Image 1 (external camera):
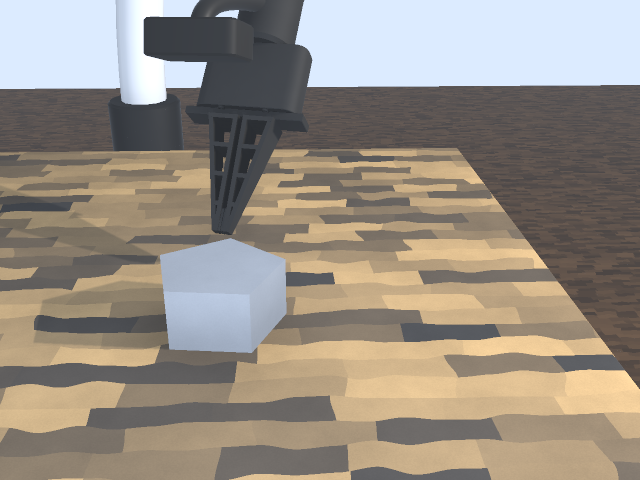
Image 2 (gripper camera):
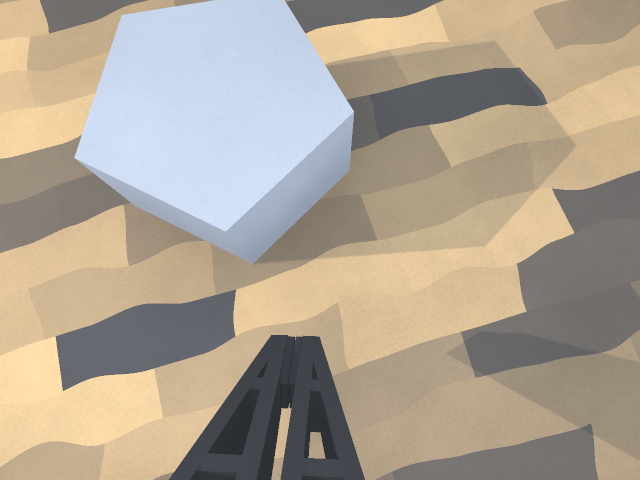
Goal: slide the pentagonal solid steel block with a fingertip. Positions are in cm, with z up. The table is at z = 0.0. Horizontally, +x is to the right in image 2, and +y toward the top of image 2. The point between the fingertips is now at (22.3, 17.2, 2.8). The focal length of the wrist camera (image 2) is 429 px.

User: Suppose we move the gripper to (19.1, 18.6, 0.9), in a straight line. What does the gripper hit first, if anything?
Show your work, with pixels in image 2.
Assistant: Path of the gripper's tip: (295, 348) to (200, 302)
Height above the table: 2.8 cm to 0.9 cm
Nothing is in the way.
Answer: Nothing

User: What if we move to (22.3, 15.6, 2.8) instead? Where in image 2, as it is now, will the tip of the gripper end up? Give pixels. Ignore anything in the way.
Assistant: (294, 411)

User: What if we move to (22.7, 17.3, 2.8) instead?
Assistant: (310, 342)

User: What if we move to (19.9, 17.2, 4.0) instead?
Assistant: (186, 346)
